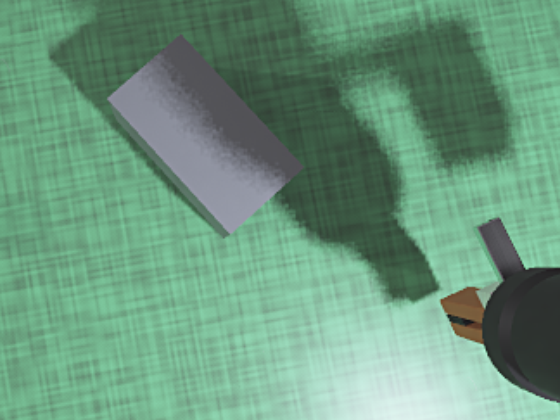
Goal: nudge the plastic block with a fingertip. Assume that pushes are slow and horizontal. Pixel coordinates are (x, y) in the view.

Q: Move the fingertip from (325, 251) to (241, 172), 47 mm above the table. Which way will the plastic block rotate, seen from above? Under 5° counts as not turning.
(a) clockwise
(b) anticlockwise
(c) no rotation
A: c
